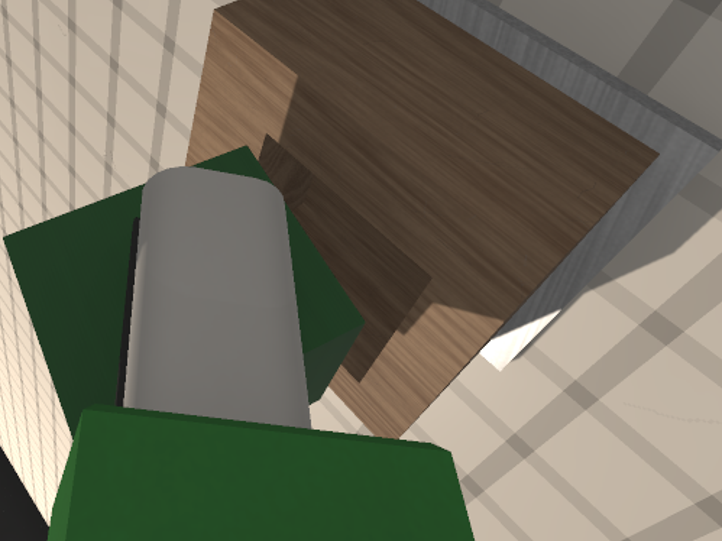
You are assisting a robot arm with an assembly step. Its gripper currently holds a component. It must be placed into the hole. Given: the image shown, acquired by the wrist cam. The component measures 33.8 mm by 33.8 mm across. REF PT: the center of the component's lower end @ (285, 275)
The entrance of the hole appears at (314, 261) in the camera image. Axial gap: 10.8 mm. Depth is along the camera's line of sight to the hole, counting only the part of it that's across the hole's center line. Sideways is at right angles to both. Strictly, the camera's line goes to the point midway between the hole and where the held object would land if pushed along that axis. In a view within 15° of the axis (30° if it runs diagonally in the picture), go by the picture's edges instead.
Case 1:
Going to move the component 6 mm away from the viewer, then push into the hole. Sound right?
Not yet. Tilt the component's tail end 11° toward the bottom of the picture and 12° toward the viewer, pivoting on its leading end. Turn it 2° anticlockwise, as seen from its tail end. Then make that move, and guide it straight in.
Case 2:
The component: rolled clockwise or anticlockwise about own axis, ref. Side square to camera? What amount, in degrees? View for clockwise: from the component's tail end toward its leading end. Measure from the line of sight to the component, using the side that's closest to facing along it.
anticlockwise, 20°
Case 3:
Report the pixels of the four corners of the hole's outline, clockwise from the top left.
(266, 132), (432, 277), (359, 383), (231, 250)
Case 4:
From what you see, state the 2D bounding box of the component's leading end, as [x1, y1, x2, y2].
[230, 144, 366, 399]
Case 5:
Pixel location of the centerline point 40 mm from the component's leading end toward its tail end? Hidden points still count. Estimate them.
(60, 378)
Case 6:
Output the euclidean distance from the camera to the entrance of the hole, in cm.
12.9 cm
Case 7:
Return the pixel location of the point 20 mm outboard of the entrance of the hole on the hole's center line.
(236, 319)
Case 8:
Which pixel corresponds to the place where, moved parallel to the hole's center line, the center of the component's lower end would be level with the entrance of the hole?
(326, 245)
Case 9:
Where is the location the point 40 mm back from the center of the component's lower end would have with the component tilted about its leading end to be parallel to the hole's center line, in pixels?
(87, 420)
